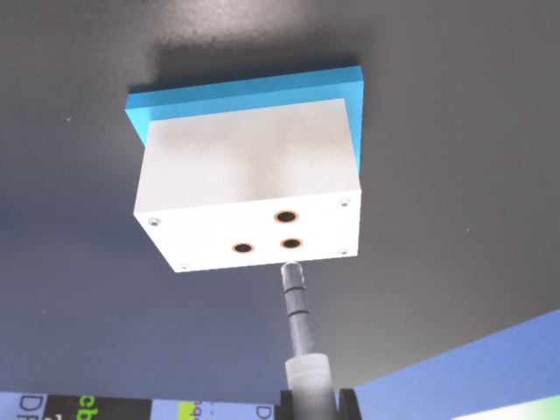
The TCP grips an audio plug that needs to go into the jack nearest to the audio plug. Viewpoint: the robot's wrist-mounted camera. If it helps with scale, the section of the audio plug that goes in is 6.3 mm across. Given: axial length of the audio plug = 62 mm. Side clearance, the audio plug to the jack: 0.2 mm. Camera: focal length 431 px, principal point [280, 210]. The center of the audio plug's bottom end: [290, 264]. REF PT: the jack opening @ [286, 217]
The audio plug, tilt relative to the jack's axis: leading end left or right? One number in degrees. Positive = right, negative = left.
-5
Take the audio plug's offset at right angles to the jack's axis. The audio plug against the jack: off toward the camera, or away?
toward the camera
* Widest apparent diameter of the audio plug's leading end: 14 px
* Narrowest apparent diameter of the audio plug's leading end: 6 px
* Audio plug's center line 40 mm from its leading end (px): [312, 398]
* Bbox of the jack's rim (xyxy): [276, 211, 295, 222]
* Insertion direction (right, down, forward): [-0.04, -0.83, 0.56]
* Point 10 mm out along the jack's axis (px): [287, 241]
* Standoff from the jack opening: 21.3 mm
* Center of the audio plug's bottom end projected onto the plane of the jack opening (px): [287, 209]
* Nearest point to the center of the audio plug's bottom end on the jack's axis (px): [289, 271]
